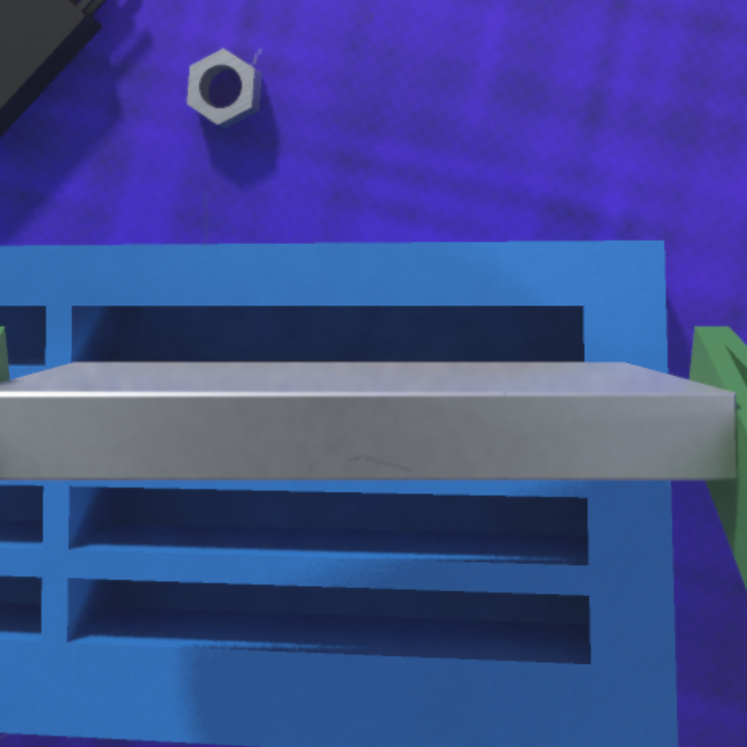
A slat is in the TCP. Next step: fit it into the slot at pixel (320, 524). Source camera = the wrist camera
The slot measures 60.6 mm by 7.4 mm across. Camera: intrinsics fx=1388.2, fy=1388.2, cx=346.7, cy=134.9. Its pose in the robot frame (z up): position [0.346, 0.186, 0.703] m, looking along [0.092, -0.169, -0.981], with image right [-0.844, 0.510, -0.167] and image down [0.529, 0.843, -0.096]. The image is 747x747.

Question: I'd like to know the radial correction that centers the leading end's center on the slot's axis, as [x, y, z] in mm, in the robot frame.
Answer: [12.4, 11.0, 0.0]

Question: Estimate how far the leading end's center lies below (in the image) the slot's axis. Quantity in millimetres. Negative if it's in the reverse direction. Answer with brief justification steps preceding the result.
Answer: Leading end at (349, 392), slot at (320, 524)
Gap along the axis ≈ 9.4 mm
Pushed straight in, it lands at (362, 385)
Its miss has a component of 139.7 px up in the image
Scale that way ≈ 8.84 px/mm
Offset = 139.7 / 8.84 = 15.8 mm
=> -15.8

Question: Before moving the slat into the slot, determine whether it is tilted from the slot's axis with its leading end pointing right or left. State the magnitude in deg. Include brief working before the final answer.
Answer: Leading end at (349, 392)
30 mm back along its center line: (349, 419)
If it were straight, that would be at (292, 422)
The difference has a component of 56.4 px right
At about 11.25 px/mm, that's 56.4 / 11.25 = 5.0 mm
Its tail end leans asin(5.0 / 30) = 10° that way, so its leading end points left
=> Left, 10 degrees

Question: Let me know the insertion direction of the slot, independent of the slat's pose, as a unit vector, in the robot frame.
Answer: [0.00, 0.00, -1.00]

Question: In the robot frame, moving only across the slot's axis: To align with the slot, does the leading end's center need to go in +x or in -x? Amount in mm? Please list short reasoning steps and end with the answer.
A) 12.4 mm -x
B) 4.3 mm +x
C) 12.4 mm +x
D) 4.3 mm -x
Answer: Move right ≈ -4.9 mm, along [-0.86, 0.52, 0.00]
Move down in the image ≈ 15.8 mm, along [0.52, 0.86, 0.00]
x: -4.9 × -0.86 + 15.8 × 0.52 = 12.4 mm
=> C

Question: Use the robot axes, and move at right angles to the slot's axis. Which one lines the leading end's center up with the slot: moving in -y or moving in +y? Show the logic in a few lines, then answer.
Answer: Move right ≈ -4.9 mm, along [-0.86, 0.52, 0.00]
Move down in the image ≈ 15.8 mm, along [0.52, 0.86, 0.00]
y: -4.9 × 0.52 + 15.8 × 0.86 = 11.0 mm
=> +y

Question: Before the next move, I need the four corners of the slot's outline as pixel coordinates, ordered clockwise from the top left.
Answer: (69, 486), (587, 497), (588, 565), (68, 549)

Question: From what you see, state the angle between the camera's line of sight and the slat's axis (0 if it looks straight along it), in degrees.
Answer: 4 degrees

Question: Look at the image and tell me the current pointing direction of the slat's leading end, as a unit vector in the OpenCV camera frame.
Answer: [0.00, 0.11, 0.99]
